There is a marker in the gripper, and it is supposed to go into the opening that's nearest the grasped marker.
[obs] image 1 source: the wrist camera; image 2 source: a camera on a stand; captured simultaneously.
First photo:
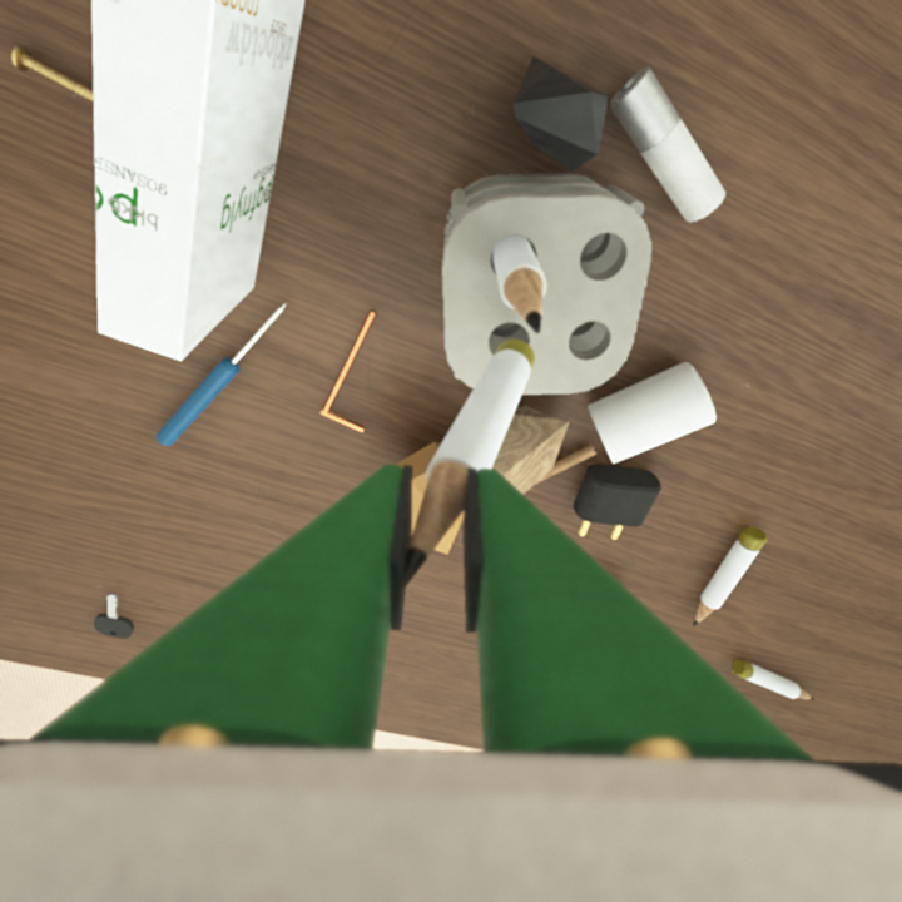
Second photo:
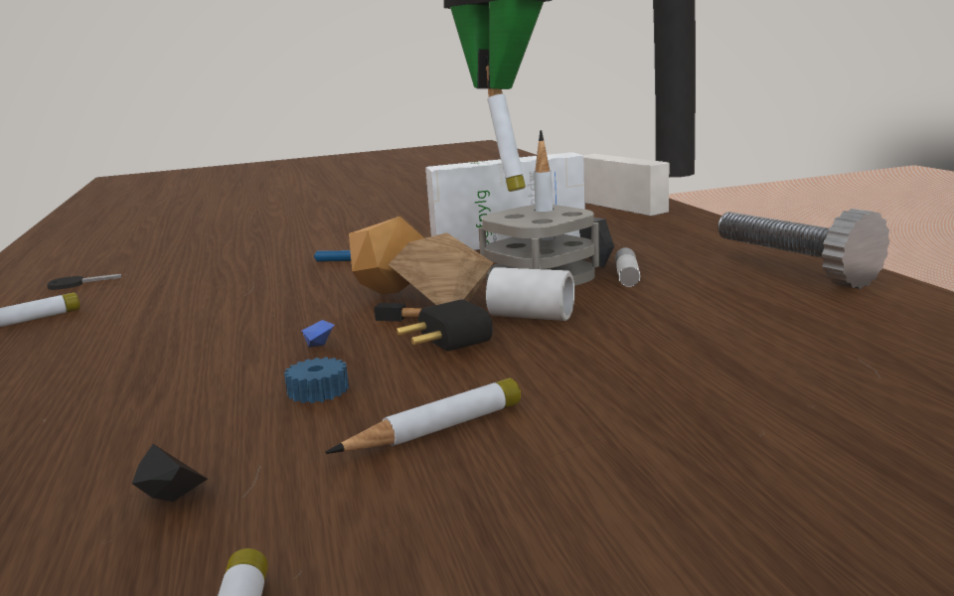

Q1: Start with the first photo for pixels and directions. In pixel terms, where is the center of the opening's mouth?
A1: (508, 342)

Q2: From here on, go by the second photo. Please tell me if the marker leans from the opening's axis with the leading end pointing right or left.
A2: Right

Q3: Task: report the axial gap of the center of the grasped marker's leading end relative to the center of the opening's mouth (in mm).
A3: 17.8 mm

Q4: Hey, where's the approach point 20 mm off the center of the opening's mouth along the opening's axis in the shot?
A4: (513, 187)

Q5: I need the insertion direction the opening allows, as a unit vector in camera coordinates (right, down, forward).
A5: [0.06, 0.95, 0.30]

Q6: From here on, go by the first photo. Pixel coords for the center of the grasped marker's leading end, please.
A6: (515, 356)

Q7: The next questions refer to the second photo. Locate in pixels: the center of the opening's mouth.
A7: (514, 216)

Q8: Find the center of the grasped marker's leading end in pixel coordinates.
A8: (517, 189)

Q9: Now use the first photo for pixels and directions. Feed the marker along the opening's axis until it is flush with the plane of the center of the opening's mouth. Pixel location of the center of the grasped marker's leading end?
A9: (510, 333)

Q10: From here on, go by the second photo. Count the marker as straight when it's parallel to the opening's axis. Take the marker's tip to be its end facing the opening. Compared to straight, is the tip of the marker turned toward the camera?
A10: Yes

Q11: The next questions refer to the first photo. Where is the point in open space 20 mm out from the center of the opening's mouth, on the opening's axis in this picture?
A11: (514, 369)

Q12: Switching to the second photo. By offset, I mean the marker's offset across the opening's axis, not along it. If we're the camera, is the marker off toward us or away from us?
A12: away from us

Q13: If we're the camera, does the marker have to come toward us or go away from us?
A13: toward us

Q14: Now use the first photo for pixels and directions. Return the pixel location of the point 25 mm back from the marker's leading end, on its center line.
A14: (497, 393)

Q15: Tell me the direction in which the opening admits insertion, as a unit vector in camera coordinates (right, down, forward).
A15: [0.01, -0.60, 0.80]

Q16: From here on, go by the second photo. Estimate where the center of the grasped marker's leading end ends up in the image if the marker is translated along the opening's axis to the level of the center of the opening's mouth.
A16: (518, 215)
